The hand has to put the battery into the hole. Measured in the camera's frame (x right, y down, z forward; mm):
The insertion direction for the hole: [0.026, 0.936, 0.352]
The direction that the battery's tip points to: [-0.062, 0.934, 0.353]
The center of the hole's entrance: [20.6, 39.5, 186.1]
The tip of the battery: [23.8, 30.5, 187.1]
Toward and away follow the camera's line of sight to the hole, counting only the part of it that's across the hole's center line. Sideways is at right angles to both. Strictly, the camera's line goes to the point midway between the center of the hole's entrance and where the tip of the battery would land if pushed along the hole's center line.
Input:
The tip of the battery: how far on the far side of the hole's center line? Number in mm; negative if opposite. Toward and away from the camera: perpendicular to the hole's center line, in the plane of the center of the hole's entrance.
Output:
5

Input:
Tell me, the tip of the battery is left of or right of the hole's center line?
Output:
Right

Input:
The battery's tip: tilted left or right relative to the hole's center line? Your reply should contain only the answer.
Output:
Left
